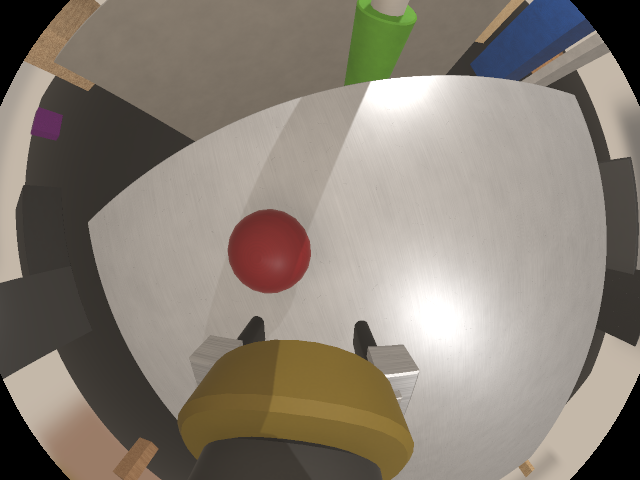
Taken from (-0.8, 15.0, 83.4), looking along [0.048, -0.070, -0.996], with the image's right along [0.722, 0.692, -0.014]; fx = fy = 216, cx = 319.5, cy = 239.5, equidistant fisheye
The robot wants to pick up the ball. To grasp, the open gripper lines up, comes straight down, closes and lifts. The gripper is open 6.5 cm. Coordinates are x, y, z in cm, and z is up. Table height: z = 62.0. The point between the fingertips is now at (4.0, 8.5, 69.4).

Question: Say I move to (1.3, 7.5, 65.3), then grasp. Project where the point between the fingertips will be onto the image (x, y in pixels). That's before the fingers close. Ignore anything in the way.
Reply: (282, 299)

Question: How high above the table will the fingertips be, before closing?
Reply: 3.3 cm

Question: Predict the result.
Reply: A finger catches its edge, and pushes it aside.

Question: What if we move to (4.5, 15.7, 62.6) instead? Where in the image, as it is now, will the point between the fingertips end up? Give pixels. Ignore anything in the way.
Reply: (366, 253)

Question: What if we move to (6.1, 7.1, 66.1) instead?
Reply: (317, 339)

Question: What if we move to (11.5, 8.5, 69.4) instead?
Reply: (375, 382)

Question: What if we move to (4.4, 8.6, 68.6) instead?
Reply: (313, 330)

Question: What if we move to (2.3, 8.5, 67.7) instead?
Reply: (294, 309)

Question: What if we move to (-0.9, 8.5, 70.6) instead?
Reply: (252, 293)

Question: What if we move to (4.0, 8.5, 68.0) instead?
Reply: (309, 324)
